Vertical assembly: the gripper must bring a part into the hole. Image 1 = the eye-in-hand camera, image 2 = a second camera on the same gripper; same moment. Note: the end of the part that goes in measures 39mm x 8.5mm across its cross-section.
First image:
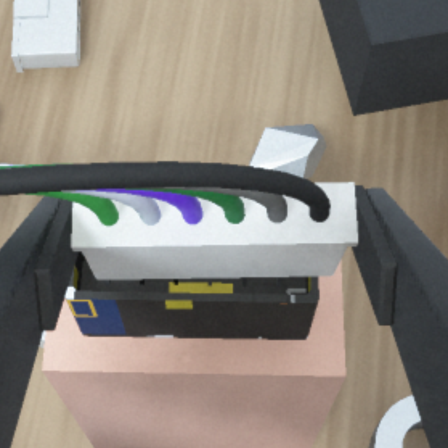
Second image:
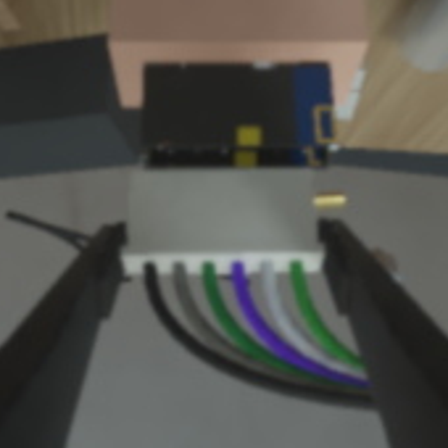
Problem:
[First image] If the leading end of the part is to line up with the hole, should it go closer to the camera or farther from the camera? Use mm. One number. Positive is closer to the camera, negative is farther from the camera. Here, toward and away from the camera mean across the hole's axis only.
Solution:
0
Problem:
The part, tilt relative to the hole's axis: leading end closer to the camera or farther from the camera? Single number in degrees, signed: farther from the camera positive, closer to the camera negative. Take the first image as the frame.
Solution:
7
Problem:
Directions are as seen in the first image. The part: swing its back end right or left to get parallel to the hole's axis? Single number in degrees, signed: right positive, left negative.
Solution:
0
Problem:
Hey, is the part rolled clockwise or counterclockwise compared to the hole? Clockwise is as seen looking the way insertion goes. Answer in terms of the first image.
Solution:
Counterclockwise
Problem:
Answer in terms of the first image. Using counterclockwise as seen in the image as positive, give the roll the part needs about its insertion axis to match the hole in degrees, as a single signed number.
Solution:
-2
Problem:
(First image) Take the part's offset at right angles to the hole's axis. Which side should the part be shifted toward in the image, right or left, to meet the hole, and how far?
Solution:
Left, 4 mm
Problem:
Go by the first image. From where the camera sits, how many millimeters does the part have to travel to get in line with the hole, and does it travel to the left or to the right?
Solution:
4 mm, to the left
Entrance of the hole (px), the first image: (191, 266)
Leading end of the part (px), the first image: (214, 253)
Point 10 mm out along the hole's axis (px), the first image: (190, 243)
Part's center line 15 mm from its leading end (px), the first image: (214, 225)
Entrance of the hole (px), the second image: (238, 157)
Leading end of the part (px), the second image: (221, 179)
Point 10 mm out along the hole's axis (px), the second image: (239, 199)
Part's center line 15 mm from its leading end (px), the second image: (222, 240)
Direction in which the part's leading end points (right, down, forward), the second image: [0.00, -0.89, 0.45]
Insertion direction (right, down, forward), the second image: [-0.01, -0.94, 0.34]
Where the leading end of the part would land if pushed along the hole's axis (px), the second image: (221, 159)
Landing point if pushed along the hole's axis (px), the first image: (214, 264)
